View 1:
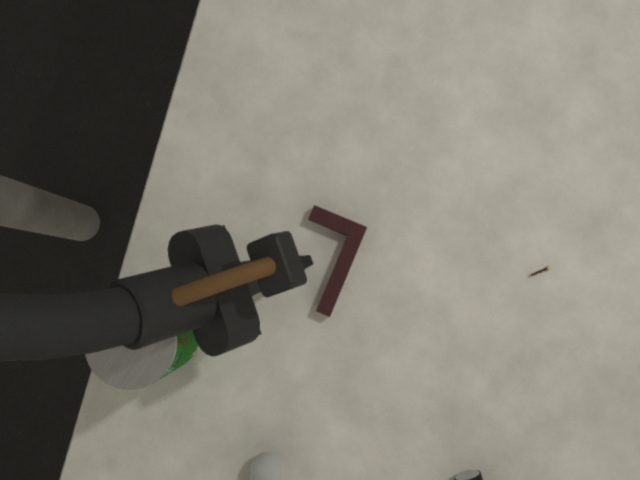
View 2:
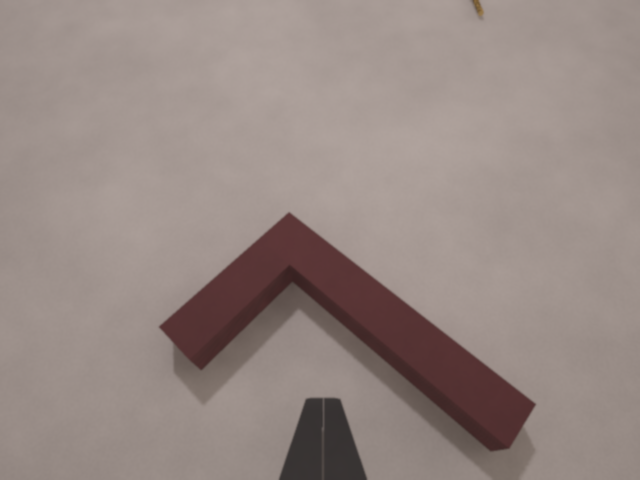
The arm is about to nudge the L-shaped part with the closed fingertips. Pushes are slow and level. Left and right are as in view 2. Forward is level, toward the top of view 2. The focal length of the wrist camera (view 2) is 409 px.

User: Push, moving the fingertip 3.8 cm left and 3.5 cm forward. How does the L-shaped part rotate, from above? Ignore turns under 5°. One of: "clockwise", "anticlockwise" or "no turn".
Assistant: clockwise
